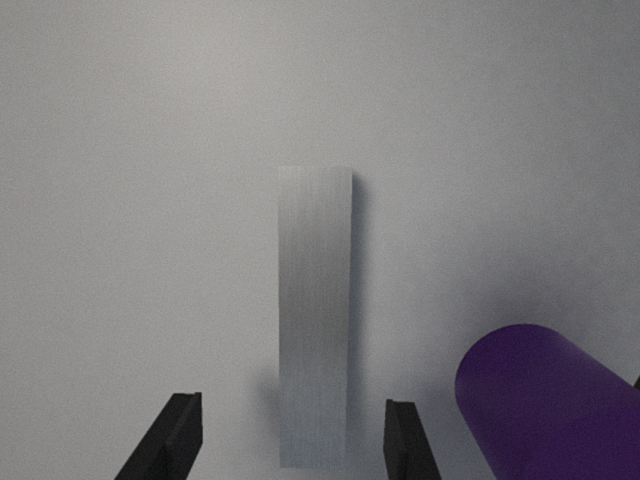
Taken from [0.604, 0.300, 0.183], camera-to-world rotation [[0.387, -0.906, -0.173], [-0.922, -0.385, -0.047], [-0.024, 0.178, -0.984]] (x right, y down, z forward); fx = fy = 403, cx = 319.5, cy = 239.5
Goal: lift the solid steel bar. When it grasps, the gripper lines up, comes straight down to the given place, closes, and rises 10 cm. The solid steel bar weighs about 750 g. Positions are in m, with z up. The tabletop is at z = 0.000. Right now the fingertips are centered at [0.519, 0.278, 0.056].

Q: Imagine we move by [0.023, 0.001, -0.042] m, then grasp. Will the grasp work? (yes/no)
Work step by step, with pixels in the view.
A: Open fingertips: [247, 315] and [391, 320]
Their height above the table: 0.014 m
Way in: clear.
The fingers overlap it by 0.011 m from their tips.
Width at the pads: 0.028 m
Once gripped, the pads press on it head-on.
Weight: about 750 g
Center of mass: [314, 316], 0.001 m horizontally from the middle of where it's gripped
The pads can hold that.
Answer: yes

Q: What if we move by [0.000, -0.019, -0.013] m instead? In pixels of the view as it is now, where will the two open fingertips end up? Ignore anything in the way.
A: [259, 414] and [424, 421]

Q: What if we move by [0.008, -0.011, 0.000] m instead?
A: [240, 408] and [423, 415]

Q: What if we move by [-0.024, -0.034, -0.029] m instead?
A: [277, 451] and [423, 456]
